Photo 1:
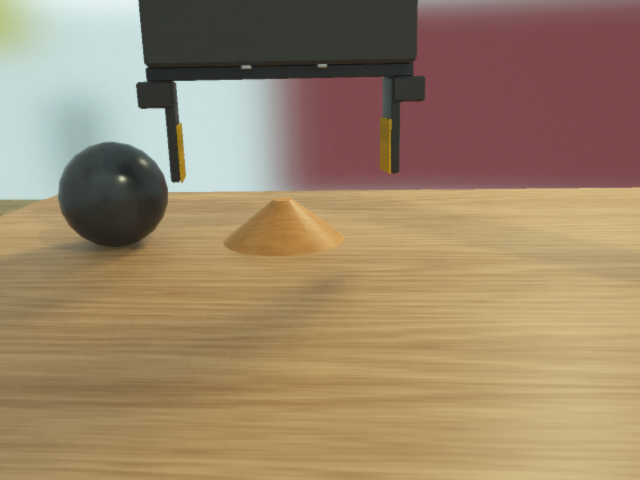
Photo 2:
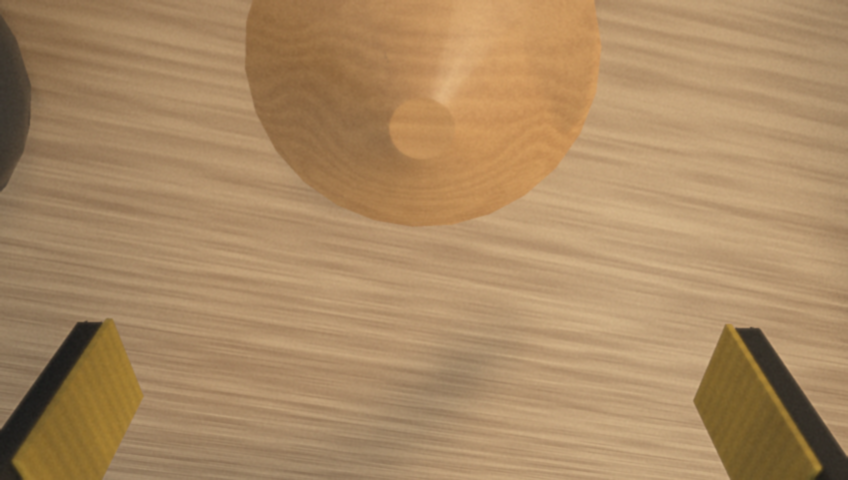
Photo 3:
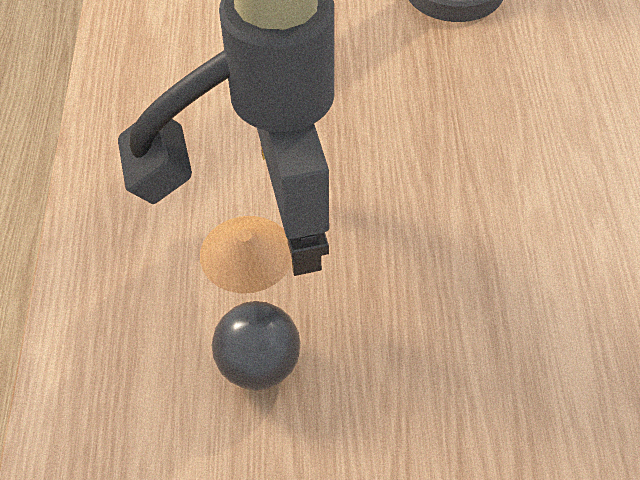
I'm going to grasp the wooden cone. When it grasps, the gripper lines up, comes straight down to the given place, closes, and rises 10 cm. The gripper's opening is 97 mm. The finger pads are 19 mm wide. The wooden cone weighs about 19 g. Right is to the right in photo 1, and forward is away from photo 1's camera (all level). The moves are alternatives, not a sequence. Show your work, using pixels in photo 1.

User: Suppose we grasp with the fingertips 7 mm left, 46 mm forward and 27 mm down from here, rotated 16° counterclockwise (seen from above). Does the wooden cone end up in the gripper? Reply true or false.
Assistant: Open fingertips: [196, 219] and [356, 201]
Their height above the table: 14 mm
Way in: clear.
The fingers overlap it by 9 mm from their tips.
They meet a corner or a slope.
That's too steep for friction to hold.
Answer: false

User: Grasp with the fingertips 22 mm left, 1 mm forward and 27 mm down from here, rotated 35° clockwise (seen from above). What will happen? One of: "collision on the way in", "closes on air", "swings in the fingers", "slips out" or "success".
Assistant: Open fingertips: [168, 222] and [331, 240]
Their height above the table: 13 mm
Way in: a finger hits the ball at [148, 170].
Answer: collision on the way in
